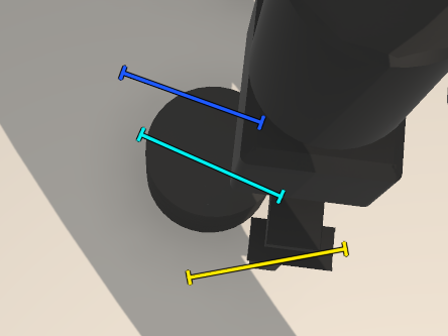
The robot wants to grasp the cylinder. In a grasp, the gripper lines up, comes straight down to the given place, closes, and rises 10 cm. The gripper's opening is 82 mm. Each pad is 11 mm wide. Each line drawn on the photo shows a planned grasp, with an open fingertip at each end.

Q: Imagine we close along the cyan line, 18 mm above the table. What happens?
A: It's held firmly, and lifts cleanly.
